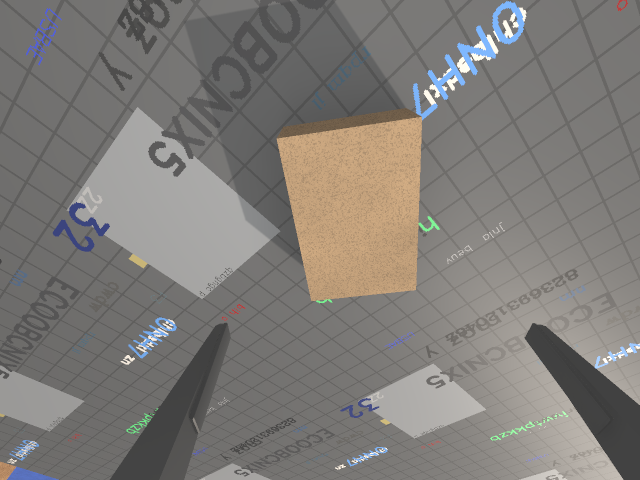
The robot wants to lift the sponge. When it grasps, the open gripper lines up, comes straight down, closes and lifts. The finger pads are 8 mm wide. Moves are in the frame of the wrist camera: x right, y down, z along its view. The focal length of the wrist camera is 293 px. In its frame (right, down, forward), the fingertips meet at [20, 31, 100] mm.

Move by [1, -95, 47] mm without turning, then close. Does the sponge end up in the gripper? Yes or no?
No

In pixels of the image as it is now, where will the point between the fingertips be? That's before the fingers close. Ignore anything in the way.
[362, 112]

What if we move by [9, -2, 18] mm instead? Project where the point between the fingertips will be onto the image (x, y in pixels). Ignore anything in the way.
[391, 310]

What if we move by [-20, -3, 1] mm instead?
[320, 320]

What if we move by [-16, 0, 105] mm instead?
[326, 284]
